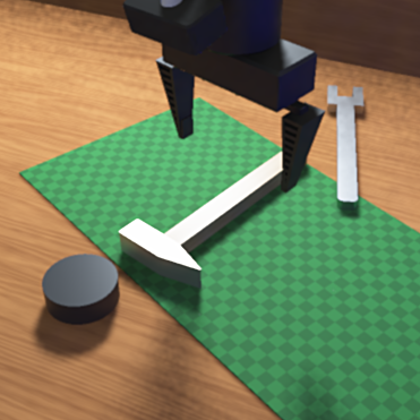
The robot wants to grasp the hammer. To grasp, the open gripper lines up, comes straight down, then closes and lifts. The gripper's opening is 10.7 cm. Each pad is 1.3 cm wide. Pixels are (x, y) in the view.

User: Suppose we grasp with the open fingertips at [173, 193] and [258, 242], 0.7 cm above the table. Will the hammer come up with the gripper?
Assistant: Yes
